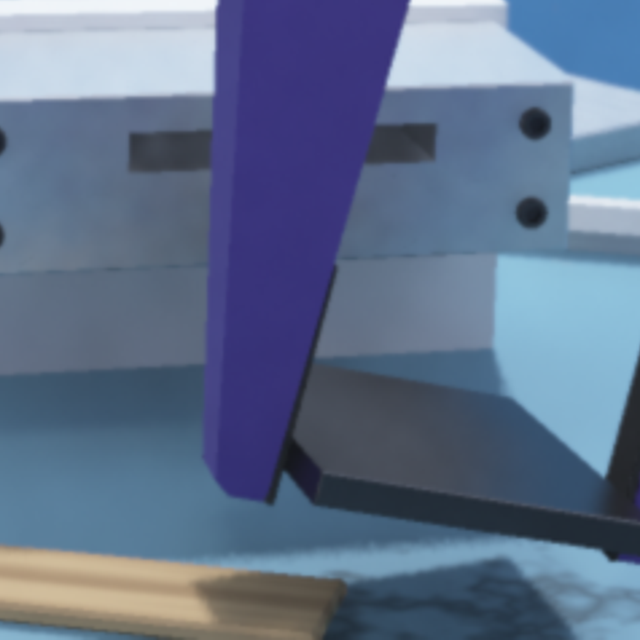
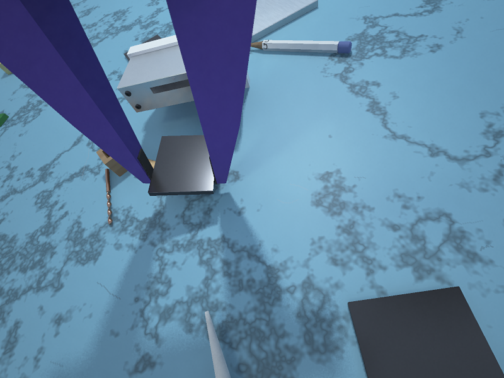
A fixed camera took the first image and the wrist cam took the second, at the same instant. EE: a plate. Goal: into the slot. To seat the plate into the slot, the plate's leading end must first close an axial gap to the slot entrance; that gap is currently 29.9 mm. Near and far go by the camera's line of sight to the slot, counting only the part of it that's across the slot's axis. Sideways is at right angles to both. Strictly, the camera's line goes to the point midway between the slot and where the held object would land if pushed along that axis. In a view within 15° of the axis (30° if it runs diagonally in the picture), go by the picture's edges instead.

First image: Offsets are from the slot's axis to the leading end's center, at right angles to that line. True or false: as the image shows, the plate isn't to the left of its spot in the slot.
True
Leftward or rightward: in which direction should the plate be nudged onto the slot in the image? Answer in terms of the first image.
Leftward
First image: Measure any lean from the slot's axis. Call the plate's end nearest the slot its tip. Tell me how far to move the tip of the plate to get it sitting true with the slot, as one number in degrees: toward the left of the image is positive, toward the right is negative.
-3°
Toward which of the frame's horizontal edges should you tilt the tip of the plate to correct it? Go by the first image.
Toward the top edge
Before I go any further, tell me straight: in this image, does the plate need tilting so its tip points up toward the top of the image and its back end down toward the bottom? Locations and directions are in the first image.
Yes
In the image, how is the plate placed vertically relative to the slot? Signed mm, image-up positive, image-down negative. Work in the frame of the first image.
-22.4 mm
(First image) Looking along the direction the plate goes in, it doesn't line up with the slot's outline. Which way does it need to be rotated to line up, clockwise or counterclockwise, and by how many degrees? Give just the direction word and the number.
counterclockwise 13
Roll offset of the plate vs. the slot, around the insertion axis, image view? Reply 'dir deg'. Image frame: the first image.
cw 13
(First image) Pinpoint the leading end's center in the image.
(361, 386)
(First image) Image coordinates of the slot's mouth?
(284, 147)
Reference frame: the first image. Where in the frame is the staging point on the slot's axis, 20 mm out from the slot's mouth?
(319, 187)
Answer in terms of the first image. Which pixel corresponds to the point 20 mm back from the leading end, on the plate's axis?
(410, 435)
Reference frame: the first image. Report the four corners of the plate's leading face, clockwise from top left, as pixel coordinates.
(212, 345), (511, 397), (504, 426), (204, 375)
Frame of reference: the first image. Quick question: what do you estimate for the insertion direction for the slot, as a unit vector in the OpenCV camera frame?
[-0.29, -0.10, 0.95]
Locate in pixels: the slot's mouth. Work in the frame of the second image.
(177, 85)
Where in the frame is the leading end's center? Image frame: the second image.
(190, 137)
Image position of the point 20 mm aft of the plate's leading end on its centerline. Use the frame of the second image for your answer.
(186, 158)
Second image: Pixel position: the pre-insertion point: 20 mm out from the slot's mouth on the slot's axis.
(172, 104)
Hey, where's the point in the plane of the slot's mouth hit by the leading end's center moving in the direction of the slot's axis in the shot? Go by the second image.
(195, 108)
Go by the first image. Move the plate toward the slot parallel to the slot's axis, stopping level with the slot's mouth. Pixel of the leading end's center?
(306, 313)
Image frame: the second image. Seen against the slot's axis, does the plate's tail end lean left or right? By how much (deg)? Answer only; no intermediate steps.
1° right
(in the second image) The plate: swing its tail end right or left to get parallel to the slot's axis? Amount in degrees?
1° left
